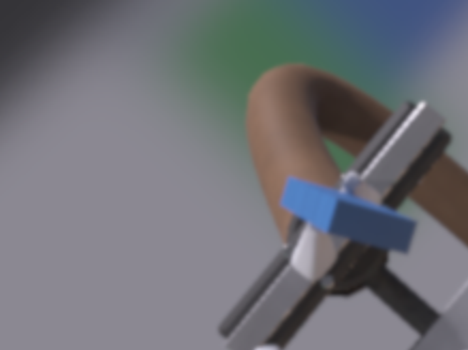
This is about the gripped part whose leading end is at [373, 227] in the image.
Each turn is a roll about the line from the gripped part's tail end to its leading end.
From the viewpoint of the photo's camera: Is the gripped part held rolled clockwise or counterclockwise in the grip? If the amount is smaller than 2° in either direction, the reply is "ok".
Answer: counterclockwise

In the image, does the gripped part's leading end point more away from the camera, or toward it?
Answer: toward

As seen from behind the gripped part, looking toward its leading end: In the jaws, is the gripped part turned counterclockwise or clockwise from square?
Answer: clockwise
